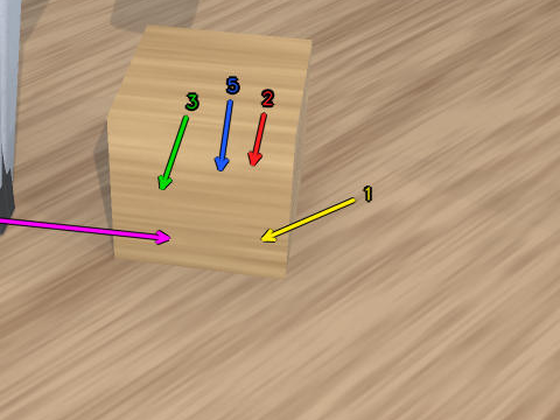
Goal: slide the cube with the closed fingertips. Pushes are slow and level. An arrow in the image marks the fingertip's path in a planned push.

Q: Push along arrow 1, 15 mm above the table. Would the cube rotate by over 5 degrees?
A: Yes.
